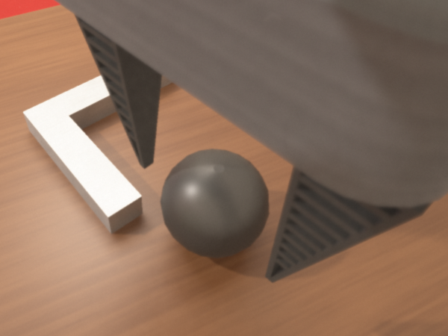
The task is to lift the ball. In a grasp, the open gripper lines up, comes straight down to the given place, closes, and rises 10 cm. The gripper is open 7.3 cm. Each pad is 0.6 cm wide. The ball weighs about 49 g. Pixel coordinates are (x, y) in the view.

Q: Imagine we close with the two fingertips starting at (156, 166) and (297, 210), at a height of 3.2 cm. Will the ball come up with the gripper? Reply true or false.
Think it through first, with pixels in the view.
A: Way in: clear.
The fingers overlap it by 2.1 cm from their tips.
Width at the pads: 5.1 cm
Once gripped, the pads press on it about 15° from head-on.
Weight: about 49 g
Center of mass: (214, 202), 0.6 cm horizontally from the middle of where it's gripped
The pads can hold that.
Answer: true
